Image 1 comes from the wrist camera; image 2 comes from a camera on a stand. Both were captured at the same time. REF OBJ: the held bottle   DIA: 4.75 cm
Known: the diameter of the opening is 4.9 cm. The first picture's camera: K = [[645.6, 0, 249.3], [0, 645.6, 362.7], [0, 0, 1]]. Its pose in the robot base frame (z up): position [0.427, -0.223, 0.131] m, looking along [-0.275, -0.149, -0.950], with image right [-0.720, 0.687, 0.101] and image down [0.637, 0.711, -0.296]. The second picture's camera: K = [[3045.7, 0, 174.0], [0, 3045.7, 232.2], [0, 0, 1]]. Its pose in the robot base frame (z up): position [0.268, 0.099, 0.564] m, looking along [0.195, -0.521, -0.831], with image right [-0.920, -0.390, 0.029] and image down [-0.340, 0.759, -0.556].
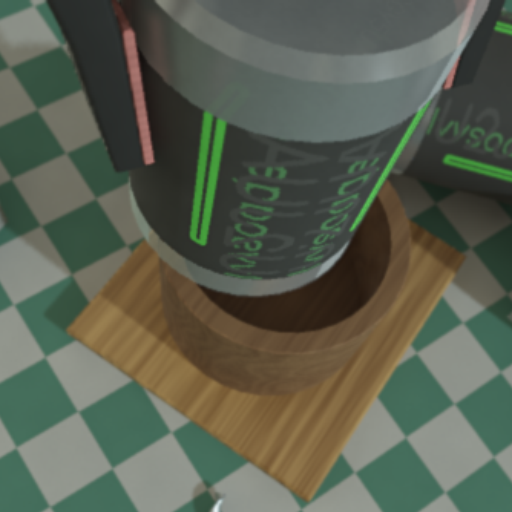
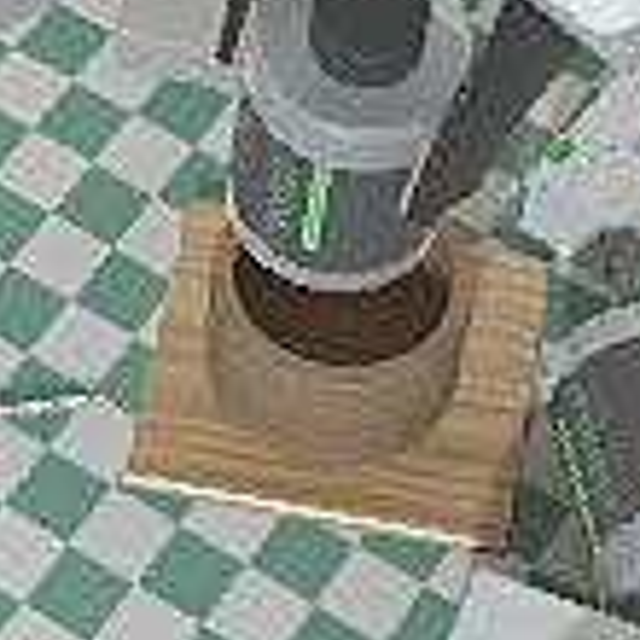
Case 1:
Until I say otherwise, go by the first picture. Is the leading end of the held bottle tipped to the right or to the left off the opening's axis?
left
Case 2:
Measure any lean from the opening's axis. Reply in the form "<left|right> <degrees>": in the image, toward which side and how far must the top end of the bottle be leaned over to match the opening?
left 2
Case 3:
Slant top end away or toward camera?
toward
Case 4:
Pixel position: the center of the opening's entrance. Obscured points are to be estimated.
(286, 232)
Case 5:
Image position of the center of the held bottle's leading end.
(244, 195)
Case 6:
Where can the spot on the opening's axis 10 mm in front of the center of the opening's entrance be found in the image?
(294, 209)
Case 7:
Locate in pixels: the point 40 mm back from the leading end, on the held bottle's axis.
(281, 49)
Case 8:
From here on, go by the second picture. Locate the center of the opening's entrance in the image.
(343, 272)
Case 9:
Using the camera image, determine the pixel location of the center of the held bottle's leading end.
(332, 203)
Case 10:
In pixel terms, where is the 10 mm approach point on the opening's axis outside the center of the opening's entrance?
(347, 247)
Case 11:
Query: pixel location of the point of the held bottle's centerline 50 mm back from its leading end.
(359, 73)
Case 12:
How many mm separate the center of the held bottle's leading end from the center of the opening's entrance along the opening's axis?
11.9 mm
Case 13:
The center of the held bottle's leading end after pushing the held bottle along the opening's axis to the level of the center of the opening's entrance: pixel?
(329, 233)
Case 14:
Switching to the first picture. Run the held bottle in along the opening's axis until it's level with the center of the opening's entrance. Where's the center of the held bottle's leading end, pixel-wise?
(239, 224)
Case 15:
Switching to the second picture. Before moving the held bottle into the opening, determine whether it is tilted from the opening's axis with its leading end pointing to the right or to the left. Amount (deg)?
left, 2°
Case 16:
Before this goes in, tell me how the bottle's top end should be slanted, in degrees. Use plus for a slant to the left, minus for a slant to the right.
+2°
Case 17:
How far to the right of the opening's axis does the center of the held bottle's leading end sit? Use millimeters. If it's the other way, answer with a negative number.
-4.4
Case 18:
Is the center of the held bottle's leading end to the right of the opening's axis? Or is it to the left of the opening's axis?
left
